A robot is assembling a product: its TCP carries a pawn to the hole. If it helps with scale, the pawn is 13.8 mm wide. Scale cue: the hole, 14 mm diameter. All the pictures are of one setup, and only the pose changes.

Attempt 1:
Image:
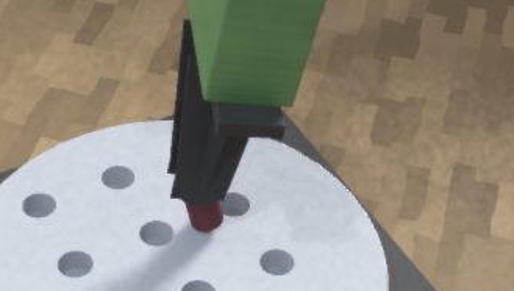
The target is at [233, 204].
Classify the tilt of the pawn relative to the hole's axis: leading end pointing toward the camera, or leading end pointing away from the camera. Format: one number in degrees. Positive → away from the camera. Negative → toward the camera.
1
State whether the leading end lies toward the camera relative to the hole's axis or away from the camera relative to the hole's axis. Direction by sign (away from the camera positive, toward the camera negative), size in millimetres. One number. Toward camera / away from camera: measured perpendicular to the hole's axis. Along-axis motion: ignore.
-12
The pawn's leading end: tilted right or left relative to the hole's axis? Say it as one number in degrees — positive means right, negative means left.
12
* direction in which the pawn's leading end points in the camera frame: [0.14, 0.62, 0.78]

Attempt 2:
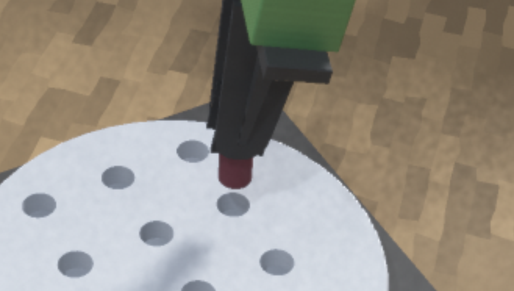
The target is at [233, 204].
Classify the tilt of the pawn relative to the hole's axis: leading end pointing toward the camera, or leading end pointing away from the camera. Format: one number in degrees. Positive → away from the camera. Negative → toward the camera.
0
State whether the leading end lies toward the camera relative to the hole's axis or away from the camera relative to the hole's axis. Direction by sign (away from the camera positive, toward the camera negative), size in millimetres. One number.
0
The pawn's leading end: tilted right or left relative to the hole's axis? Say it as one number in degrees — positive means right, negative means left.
0
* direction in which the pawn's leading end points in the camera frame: [-0.07, 0.64, 0.77]

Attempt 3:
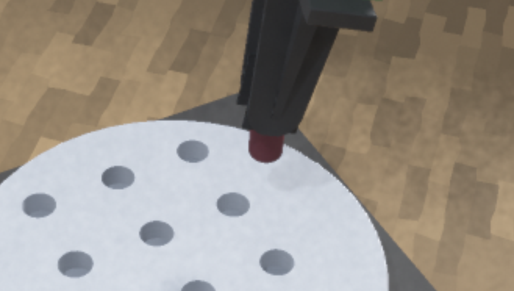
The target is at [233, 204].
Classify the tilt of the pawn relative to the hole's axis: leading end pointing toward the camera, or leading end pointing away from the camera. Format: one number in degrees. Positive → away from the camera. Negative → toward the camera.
6
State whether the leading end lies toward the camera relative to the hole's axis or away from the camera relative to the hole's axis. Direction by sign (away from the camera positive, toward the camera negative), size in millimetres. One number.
2
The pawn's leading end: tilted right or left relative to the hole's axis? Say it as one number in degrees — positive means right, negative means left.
0
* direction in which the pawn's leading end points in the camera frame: [-0.06, 0.55, 0.83]

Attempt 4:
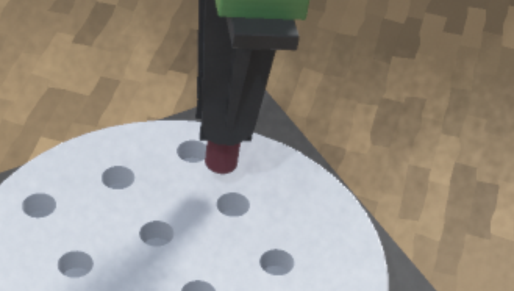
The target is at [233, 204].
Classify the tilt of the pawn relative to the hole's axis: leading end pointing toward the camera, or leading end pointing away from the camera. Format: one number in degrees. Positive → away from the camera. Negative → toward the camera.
1
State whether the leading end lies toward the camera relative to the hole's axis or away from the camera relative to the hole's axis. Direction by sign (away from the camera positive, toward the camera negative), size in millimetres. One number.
14
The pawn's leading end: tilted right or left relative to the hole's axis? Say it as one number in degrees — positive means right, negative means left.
-3
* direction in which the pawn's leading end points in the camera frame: [-0.13, 0.62, 0.77]

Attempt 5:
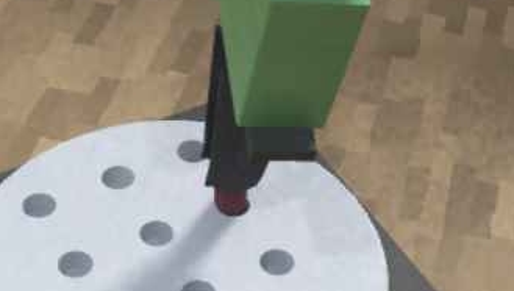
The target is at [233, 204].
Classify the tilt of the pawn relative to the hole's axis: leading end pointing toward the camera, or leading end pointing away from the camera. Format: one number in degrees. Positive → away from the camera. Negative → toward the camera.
9
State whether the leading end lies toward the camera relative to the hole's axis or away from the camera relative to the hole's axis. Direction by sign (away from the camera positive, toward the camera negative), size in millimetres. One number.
1
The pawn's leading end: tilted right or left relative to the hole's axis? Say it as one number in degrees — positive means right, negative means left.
1
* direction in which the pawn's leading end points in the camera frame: [-0.05, 0.51, 0.86]

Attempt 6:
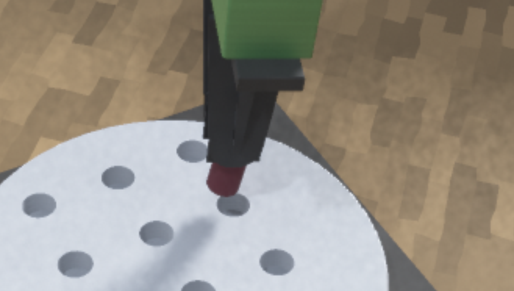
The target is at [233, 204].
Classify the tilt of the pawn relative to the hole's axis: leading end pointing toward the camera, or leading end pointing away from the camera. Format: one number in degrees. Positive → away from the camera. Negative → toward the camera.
-1
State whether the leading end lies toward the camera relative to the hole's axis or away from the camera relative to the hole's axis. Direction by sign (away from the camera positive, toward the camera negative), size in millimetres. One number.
1
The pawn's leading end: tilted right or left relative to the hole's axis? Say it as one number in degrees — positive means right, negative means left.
-11
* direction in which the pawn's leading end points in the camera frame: [-0.25, 0.64, 0.73]

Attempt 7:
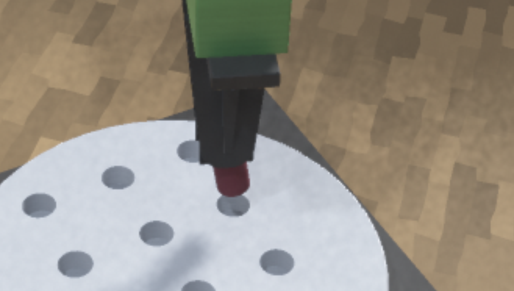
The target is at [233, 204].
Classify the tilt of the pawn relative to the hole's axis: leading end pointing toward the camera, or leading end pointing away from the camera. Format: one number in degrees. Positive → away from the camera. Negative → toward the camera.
1
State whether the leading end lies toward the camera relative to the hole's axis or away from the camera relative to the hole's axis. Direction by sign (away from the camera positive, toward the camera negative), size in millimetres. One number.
-2
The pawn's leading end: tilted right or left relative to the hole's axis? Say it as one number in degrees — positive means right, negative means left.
10
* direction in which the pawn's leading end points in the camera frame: [0.10, 0.63, 0.77]

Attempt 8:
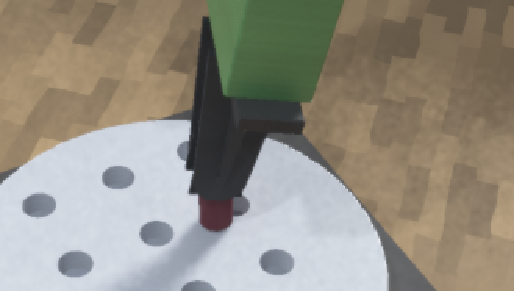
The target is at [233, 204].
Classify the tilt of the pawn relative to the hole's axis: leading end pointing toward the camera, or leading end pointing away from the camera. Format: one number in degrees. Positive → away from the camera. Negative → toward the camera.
-3
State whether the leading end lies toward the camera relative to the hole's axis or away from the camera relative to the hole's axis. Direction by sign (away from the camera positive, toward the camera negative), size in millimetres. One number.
-10
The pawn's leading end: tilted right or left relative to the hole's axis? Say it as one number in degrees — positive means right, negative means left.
2
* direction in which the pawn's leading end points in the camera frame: [-0.04, 0.69, 0.73]
